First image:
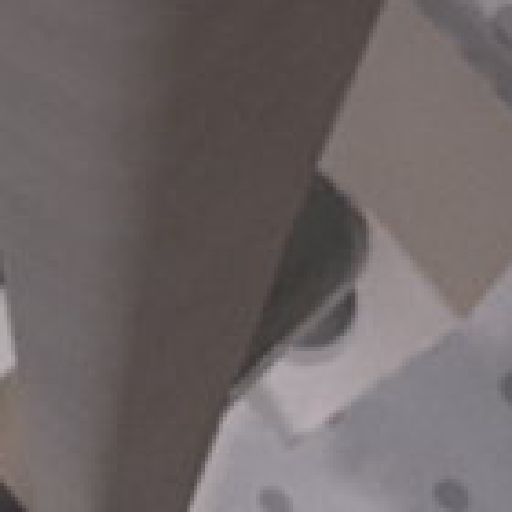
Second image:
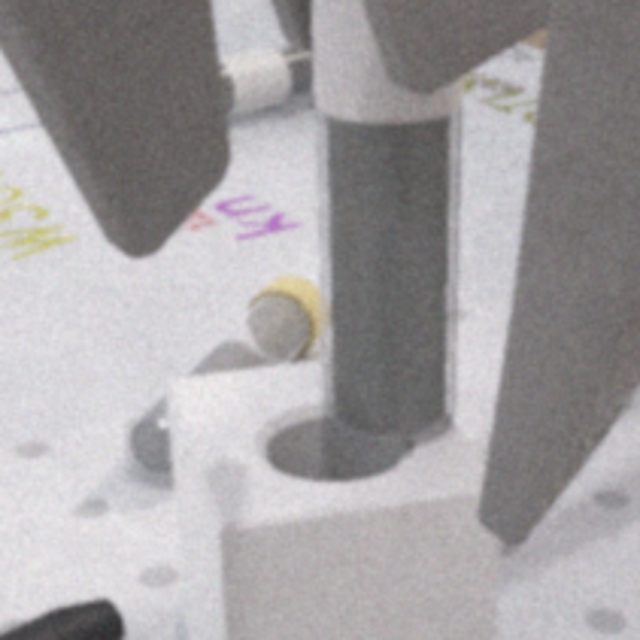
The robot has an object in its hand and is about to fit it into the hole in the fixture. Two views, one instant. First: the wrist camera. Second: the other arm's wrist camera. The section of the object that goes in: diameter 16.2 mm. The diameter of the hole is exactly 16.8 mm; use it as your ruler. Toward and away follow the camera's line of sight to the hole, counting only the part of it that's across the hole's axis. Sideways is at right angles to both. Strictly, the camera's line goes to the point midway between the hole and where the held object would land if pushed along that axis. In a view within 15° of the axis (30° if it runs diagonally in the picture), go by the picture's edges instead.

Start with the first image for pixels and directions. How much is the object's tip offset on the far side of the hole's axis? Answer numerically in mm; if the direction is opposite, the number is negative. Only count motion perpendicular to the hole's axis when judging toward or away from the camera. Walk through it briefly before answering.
The first image: tip at [303, 231], hole at [284, 289]
The second image: tip at [389, 416], hole at [334, 440]
Let g be the gap along the axis, d the offset away from the first image's camera, and s the offset downward in the first image
s ≈ -3.4 mm
In the first image it looks -6.0 mm out along the axis: 0.64 g + 0.77 d + 0.01 s = -6.0
In the second image it looks 2.8 mm out along the axis: 0.87 g - 0.13 d - 0.48 s = 2.8
Solving: g = 0.2 mm, d = -7.9 mm
Answer: -7.9
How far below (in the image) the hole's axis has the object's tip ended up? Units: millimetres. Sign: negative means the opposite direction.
-3.4
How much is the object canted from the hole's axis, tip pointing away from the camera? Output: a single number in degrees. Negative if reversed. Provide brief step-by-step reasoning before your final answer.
If it were straight, the object would be seen about 38° from end-on
It's seen about 38° from end-on
Its back end leans 38 - 38 = 0°
Answer: 0
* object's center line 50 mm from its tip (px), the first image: [34, 470]
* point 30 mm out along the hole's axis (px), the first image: [142, 422]
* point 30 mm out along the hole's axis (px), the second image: [329, 203]
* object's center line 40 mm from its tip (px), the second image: [388, 98]
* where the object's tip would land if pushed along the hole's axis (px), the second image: [389, 417]
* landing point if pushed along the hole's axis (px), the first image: [304, 230]
